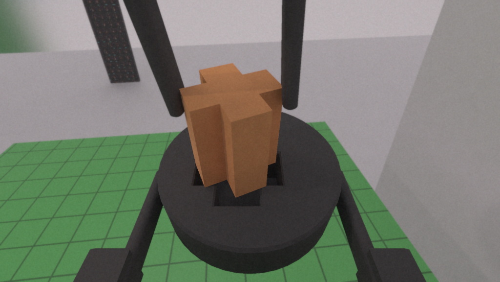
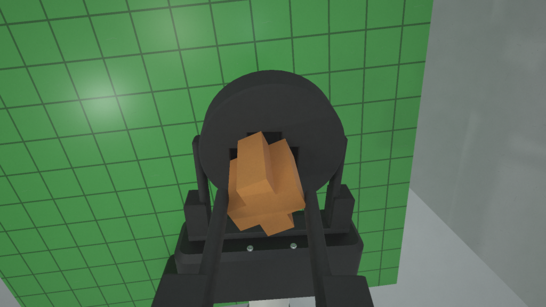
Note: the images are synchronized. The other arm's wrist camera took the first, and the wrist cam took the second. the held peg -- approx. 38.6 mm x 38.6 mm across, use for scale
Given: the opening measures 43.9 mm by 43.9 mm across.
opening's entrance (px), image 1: [238, 167]
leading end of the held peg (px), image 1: [235, 163]
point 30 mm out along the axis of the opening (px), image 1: [236, 123]
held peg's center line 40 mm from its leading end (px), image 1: [232, 99]
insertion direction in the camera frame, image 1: [0.00, 0.71, 0.70]
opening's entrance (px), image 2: [264, 161]
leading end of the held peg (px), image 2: [262, 158]
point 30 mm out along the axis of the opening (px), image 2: [267, 192]
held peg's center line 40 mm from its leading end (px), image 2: [266, 202]
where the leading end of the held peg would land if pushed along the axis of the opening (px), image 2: [262, 158]
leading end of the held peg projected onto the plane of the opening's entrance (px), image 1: [235, 163]
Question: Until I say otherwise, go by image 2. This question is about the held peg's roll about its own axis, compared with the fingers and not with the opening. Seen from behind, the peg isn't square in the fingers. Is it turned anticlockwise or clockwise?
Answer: anticlockwise
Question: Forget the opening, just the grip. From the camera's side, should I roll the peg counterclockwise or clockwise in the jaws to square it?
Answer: clockwise
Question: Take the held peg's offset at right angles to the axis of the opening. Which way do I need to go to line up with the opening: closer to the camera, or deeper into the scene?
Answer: Deeper into the scene.
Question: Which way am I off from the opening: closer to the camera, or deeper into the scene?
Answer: Closer to the camera.
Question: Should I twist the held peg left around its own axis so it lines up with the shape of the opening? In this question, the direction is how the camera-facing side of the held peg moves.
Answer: no
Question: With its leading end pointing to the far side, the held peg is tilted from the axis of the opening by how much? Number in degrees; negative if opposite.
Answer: 0
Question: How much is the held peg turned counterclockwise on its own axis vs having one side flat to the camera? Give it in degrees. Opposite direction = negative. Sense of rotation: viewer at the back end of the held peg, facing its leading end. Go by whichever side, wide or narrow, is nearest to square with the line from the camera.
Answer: 20
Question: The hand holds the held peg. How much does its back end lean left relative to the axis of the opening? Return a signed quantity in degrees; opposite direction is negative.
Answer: 0
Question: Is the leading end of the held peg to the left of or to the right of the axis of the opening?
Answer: left
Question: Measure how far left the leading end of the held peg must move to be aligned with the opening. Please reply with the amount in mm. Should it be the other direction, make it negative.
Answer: -1.3
